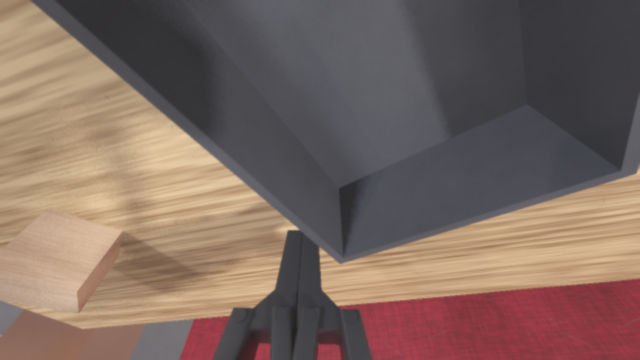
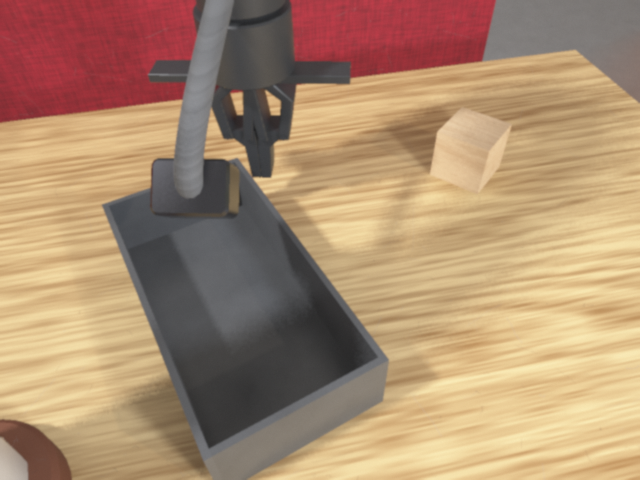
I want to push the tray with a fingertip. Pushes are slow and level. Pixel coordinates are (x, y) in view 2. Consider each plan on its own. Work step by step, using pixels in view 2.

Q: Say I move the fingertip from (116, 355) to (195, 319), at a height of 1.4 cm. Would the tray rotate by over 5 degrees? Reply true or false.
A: Center of mass: (232, 301)
Looking along the push, its line passes 0.1 cm left of the center of mass.
That leaves almost no lever to turn it.
Answer: false

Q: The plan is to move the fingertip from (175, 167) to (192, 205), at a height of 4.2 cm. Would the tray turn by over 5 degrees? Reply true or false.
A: Center of mass: (232, 301)
Looking along the push, its line passes 0.1 cm right of the center of mass.
That leaves almost no lever to turn it.
Answer: false
